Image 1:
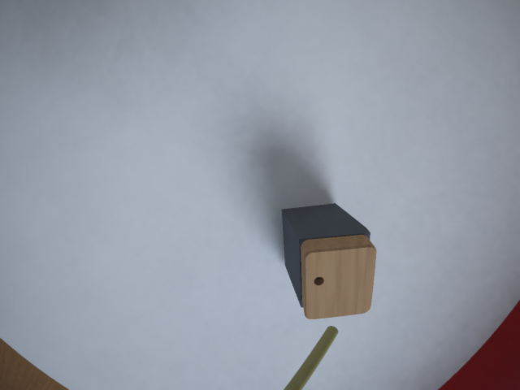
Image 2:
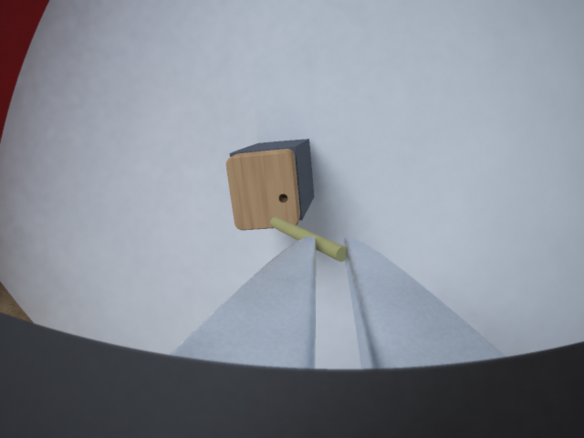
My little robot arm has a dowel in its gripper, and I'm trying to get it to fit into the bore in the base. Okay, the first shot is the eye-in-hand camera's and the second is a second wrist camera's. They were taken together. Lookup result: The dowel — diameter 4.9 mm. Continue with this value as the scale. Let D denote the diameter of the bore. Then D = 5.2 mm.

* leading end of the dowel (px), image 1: [332, 330]
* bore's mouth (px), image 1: [319, 281]
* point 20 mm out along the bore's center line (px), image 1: [325, 304]
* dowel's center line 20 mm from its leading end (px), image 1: [309, 366]
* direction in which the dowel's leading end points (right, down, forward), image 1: [0.56, -0.28, 0.78]
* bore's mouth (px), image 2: [283, 198]
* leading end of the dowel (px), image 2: [275, 222]
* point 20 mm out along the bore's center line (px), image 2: [279, 208]
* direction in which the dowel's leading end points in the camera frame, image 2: [-0.47, -0.20, 0.86]
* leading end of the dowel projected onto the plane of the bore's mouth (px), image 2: [283, 199]
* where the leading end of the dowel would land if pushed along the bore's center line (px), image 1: [318, 280]

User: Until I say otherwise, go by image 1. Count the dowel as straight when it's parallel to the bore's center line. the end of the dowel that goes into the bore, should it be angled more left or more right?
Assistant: left

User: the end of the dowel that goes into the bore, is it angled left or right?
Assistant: right

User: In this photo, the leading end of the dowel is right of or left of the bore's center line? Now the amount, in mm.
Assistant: 0.0 mm

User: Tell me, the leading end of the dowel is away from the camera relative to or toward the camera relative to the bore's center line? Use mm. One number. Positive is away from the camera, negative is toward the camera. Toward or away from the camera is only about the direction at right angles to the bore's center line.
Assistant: -0.6

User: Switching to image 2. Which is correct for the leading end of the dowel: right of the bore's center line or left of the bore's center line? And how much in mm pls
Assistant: 0.4 mm right
